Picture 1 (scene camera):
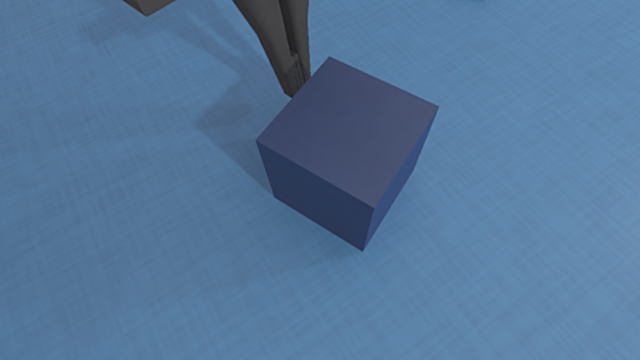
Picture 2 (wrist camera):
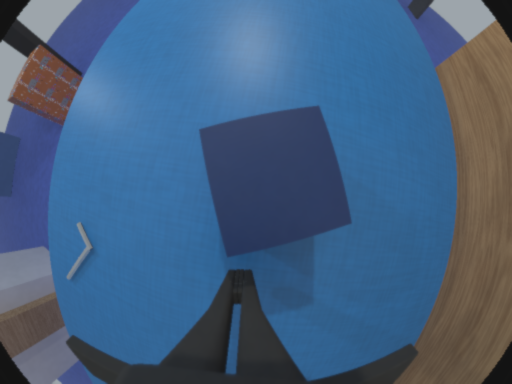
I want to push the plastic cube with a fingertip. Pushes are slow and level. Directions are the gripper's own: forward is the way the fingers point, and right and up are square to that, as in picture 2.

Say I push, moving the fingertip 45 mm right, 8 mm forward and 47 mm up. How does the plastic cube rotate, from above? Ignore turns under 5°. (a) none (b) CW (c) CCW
c

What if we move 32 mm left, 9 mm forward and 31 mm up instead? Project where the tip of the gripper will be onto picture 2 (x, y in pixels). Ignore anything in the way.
(191, 226)

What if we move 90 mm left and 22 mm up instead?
(120, 239)

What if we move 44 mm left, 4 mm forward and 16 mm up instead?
(176, 249)

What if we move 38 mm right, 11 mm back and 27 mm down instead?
(299, 311)

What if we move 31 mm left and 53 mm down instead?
(206, 325)

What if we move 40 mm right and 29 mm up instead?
(302, 231)

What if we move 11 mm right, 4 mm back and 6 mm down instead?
(258, 284)
